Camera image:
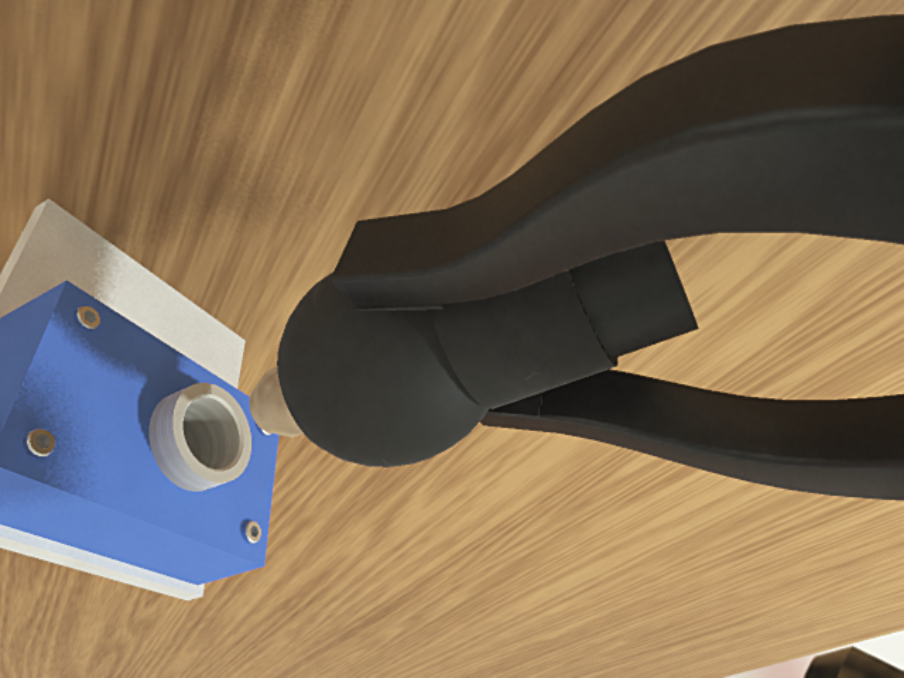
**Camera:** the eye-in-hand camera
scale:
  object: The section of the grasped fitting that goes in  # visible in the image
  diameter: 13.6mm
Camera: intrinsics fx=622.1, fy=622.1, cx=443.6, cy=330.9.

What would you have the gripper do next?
It's lined up and straight, so guide it straight in.
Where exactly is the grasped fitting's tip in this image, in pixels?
(266, 409)
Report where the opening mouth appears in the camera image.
(214, 431)
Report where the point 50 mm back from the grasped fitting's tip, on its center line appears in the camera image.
(501, 316)
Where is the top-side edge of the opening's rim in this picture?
(201, 397)
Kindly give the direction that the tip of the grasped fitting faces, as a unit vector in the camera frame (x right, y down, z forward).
[-0.87, 0.35, 0.34]
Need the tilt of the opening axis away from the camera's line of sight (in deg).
48°
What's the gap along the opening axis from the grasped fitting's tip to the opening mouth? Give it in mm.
13.1 mm
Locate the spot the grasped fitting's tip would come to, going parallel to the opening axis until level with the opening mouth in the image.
(215, 429)
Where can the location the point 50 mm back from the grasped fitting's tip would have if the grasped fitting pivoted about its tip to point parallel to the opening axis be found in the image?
(501, 316)
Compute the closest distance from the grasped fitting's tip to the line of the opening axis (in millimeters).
0.5 mm
